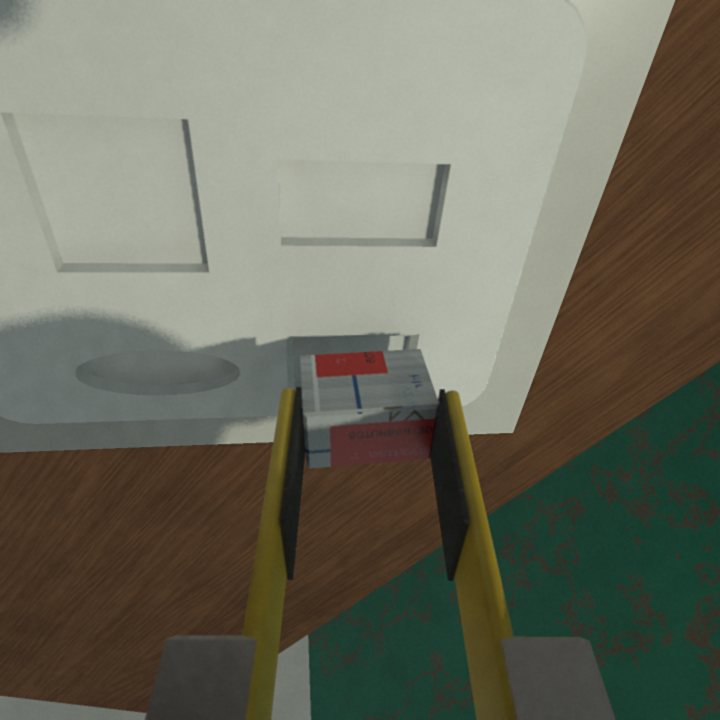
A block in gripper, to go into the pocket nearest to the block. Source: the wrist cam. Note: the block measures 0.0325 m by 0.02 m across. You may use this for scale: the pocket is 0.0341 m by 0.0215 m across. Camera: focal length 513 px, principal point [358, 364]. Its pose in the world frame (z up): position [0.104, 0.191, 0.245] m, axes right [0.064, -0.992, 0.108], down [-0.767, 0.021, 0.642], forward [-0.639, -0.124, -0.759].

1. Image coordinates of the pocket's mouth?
[351, 369]
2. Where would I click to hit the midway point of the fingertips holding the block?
[369, 420]
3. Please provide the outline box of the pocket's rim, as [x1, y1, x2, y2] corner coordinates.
[293, 339, 411, 397]
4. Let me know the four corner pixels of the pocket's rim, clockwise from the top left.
[293, 341], [411, 339], [403, 394], [294, 397]
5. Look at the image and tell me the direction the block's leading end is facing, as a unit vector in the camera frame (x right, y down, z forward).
[-0.12, -0.63, 0.76]
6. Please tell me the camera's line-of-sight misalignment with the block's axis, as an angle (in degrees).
42°
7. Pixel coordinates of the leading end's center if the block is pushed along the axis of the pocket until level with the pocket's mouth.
[356, 359]
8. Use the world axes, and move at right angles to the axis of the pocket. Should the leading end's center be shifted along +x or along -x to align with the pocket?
-x
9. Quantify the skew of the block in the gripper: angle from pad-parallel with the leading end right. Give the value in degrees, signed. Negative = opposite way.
-6
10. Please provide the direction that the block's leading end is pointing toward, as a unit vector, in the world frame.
[-0.01, 0.01, -1.00]
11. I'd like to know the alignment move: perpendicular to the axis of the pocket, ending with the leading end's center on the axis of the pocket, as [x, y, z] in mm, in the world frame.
[-3.9, 1.4, 0.0]
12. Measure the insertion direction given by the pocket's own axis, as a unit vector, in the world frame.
[0.00, 0.00, -1.00]
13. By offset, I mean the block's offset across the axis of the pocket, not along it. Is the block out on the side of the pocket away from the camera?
No
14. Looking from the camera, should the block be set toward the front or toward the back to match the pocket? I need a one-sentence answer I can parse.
It should be set toward the back.
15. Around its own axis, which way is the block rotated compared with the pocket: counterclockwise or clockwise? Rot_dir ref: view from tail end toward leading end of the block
counterclockwise
